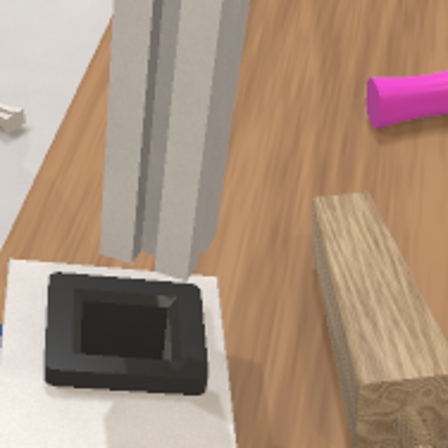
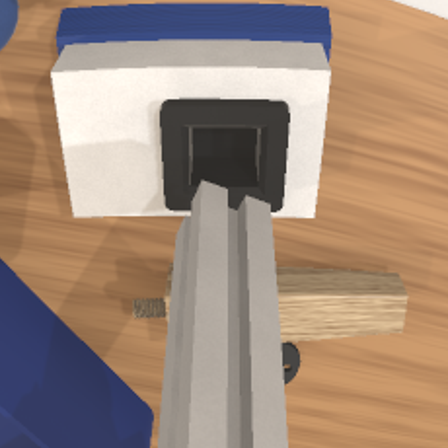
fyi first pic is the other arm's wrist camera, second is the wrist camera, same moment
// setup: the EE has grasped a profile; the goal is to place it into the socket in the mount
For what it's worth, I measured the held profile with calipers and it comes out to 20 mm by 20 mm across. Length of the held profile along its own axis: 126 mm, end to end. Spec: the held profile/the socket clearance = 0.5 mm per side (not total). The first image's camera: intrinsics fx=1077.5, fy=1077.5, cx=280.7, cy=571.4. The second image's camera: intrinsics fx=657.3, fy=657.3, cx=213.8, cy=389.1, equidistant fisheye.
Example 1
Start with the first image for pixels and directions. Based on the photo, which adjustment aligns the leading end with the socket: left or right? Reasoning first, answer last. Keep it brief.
Leading end at (159, 244), socket at (126, 323)
Gap along the axis ≈ 22.3 mm
Pushed straight in, it lands at (150, 326)
Its miss has a component of 24.0 px right
Scale that way ≈ 4.26 px/mm
Offset = 24.0 / 4.26 = 5.6 mm
Answer: left
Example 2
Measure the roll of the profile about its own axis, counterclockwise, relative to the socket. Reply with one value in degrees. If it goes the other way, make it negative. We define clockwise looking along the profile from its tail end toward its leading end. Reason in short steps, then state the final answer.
Across its leading end, its midline runs from (116, 231) to (201, 258)
Matched to the socket, that would run from (113, 240) to (203, 249)
So it's rolled about 22° clockwise
Answer: -22
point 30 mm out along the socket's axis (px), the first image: (136, 210)
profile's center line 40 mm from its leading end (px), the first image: (177, 65)
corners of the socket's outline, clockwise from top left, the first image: (82, 293), (169, 300), (173, 355), (81, 348)
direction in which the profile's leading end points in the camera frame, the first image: [-0.17, 0.65, 0.74]
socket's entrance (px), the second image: (224, 161)
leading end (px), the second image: (222, 219)
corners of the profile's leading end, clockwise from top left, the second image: (202, 180), (270, 204), (240, 255), (176, 234)
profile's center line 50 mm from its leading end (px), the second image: (220, 352)
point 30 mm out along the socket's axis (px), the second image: (223, 219)
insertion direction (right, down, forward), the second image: [0.02, -0.78, 0.63]
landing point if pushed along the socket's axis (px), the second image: (222, 176)
